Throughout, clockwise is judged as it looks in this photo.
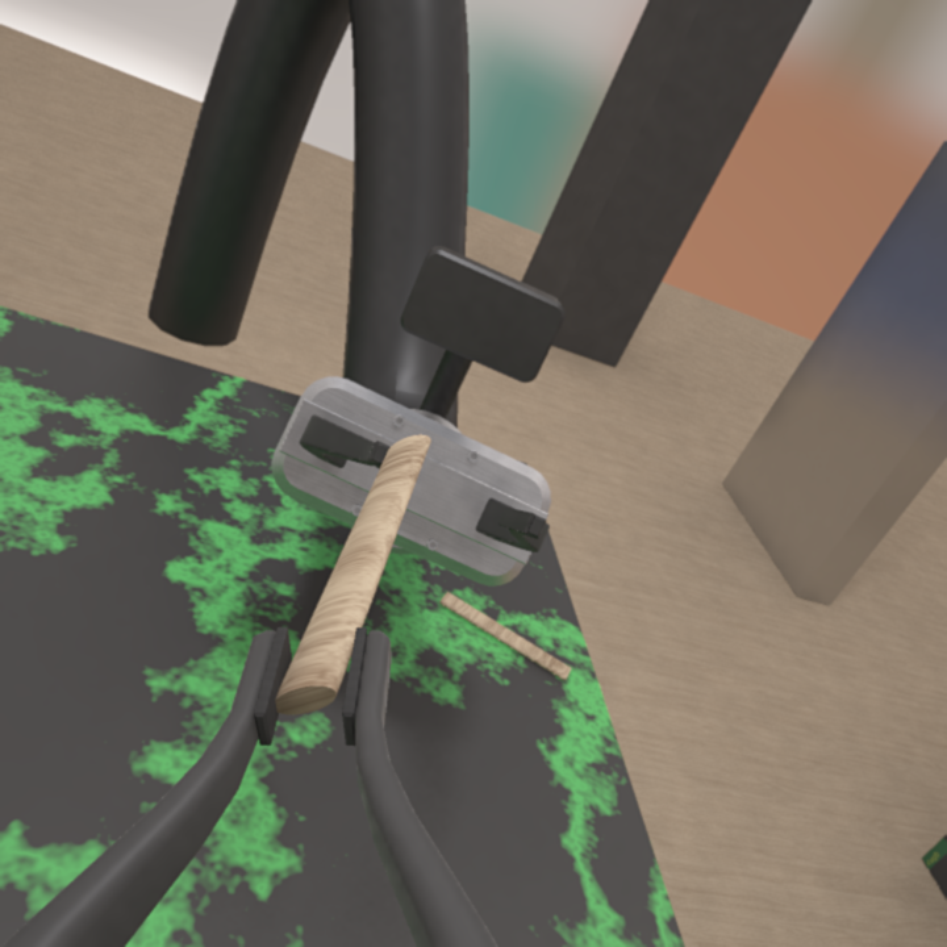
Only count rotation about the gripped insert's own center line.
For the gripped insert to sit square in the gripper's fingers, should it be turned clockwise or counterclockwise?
Clockwise
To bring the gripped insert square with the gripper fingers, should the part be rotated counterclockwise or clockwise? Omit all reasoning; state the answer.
Clockwise
